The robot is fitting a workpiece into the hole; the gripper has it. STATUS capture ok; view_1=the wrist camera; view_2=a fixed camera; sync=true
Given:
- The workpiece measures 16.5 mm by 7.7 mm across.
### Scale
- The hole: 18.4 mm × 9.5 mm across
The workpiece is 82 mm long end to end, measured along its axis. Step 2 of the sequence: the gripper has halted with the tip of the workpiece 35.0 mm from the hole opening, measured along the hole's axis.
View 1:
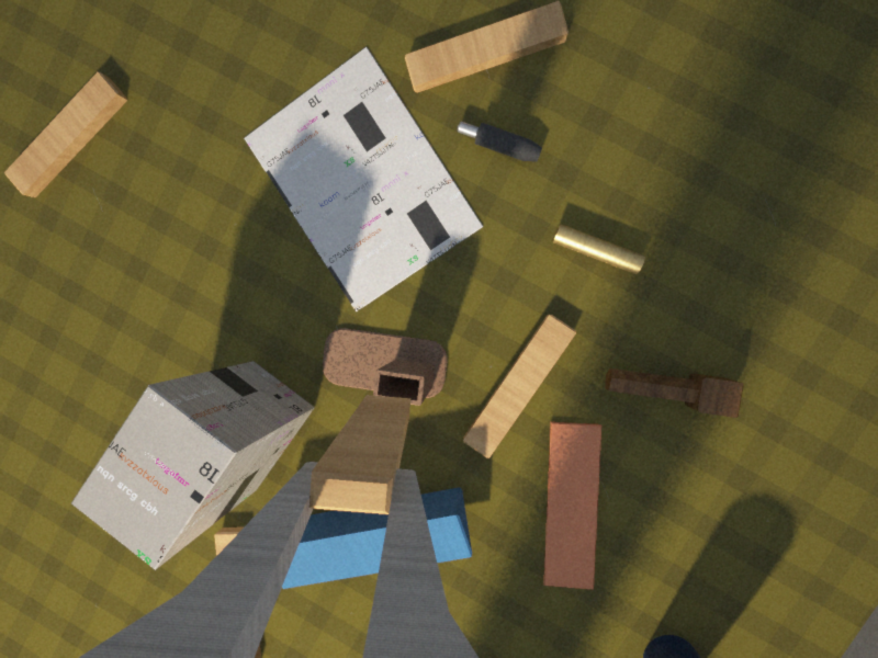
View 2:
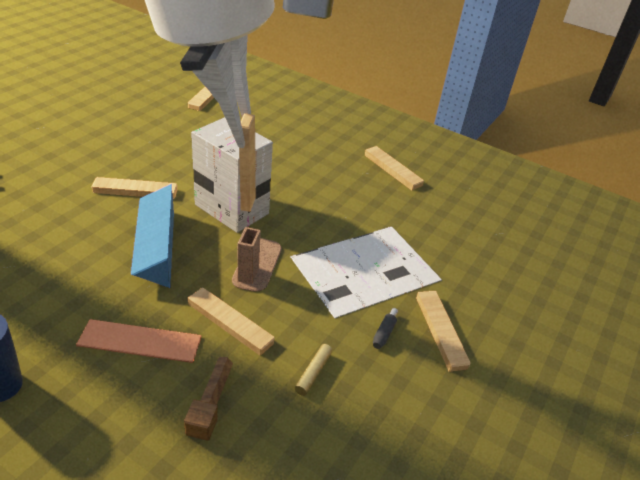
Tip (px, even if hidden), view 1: (388,406)
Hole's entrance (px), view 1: (398,387)
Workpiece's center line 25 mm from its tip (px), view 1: (380,423)
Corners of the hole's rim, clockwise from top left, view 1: (379,374), (419,380), (417,400), (377,394)
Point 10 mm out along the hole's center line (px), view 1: (394,391)
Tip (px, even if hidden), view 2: (248,204)
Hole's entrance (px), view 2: (249,236)
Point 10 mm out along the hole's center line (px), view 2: (249,227)
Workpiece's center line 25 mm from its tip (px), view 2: (247,181)
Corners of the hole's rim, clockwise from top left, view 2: (247,228), (257,230), (251,244), (240,242)
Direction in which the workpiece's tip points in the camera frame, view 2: [-0.08, 0.68, 0.73]
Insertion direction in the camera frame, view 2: [-0.10, 0.76, 0.65]
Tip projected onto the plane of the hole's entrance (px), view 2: (247,238)
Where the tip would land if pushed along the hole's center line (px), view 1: (404,390)

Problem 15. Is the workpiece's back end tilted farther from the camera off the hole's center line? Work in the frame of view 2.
No

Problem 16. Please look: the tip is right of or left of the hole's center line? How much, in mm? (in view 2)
1.6 mm left

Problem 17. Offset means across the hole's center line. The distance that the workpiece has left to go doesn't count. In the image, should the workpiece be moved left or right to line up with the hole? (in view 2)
Right

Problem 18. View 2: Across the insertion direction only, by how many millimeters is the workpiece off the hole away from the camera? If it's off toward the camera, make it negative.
-2.4 mm

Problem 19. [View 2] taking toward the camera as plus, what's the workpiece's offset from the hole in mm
+2.4 mm

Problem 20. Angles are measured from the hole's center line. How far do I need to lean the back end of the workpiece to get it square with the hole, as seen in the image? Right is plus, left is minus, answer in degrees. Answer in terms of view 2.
1.7°

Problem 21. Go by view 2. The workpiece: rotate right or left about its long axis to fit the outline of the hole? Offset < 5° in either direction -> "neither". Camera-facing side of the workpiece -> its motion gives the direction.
neither

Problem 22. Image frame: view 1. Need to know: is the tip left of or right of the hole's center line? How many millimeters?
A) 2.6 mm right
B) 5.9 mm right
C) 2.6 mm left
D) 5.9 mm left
A

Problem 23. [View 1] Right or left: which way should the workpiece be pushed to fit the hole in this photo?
It should be pushed to the left.
